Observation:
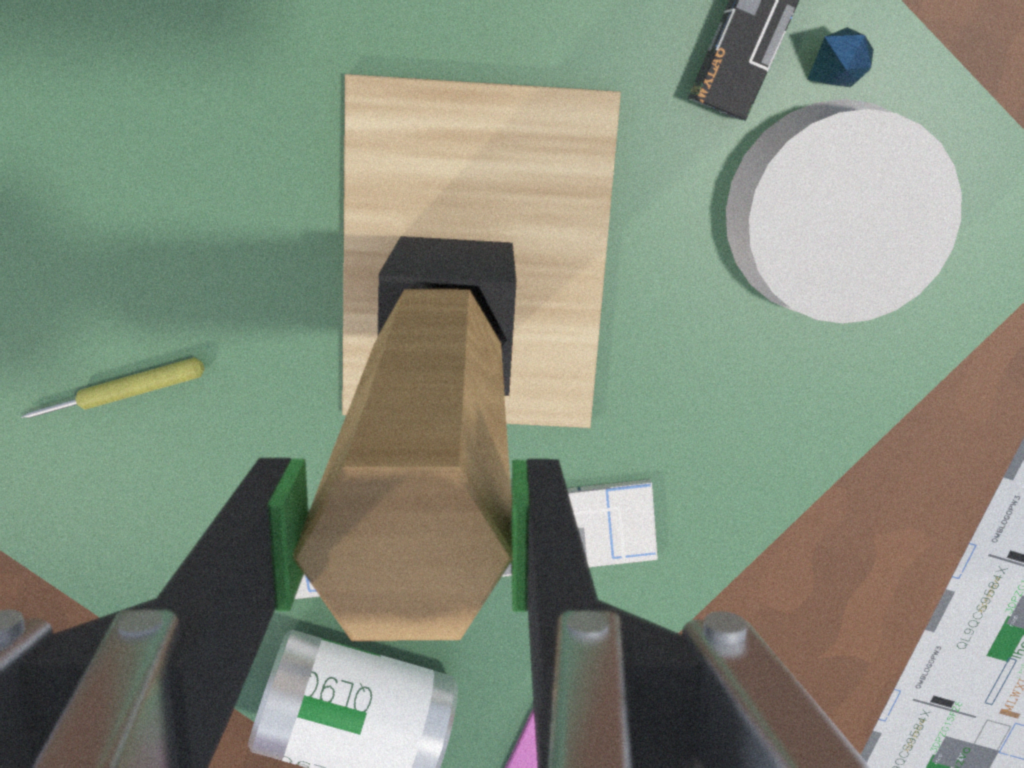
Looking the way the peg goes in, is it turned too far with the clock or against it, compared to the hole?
Against it

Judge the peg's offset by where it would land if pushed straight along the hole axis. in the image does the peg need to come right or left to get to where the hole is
right

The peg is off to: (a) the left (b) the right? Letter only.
a

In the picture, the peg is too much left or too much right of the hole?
Too much left
